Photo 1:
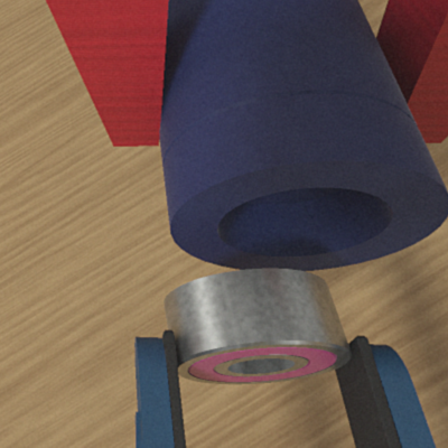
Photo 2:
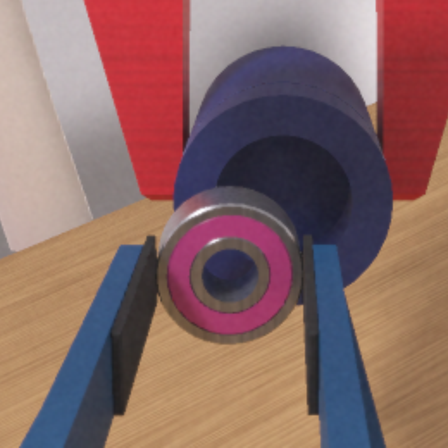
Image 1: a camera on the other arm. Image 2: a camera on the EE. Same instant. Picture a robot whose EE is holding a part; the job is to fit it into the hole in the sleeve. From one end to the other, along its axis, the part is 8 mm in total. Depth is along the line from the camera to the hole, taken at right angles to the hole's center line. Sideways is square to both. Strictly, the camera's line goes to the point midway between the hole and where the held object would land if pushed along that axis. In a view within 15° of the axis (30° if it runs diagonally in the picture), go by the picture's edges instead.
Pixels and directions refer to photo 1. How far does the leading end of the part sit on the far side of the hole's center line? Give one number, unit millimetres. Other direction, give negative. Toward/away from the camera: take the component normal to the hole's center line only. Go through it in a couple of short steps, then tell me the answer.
Photo 1: leading end at [243, 297], hole at [301, 225]
Photo 2: leading end at [229, 254], hole at [283, 202]
Let g be the gap along the axis, d the offset away from photo 1's camera, and s the offset to the right in photo 1
s ≈ -8.9 mm
In photo 1 it looks 7.8 mm out along the axis: 0.92 g + 0.39 d + 0.02 s = 7.8
In photo 2 it looks 7.4 mm out along the axis: 0.32 g + 0.91 d - 0.26 s = 7.4
Solving: g = 7.4 mm, d = 3.0 mm
Answer: +3.0
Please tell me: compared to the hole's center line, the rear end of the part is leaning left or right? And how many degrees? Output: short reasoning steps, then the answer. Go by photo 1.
Leading end at [243, 297]
10 mm back along its center line: [265, 385]
If it were straight, that would be at [259, 385]
The difference has a component of 5.7 px right
At about 8.93 px/mm, that's 5.7 / 8.93 = 0.6 mm
Its rear end leans asin(0.6 / 10) = 3° that way, so its leading end points left
Answer: right, 3 degrees
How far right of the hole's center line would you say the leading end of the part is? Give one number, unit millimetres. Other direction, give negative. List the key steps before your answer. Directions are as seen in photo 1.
Leading end at [243, 297], hole at [301, 225]
Gap along the axis ≈ 7.4 mm
Pushed straight in, it lands at [232, 241]
Its miss has a component of 70.8 px left
Scale that way ≈ 7.93 px/mm
Offset = 70.8 / 7.93 = 8.9 mm
Answer: -8.9
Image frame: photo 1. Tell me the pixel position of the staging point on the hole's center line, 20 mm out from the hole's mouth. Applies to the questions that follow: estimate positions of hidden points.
[350, 404]
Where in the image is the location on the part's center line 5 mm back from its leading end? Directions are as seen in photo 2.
[229, 267]
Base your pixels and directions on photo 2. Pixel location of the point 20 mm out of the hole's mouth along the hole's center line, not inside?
[282, 251]
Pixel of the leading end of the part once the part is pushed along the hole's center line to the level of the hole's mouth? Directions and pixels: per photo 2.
[231, 236]
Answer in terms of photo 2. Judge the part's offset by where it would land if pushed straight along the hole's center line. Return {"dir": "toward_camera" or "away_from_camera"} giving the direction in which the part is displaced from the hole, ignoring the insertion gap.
{"dir": "away_from_camera"}
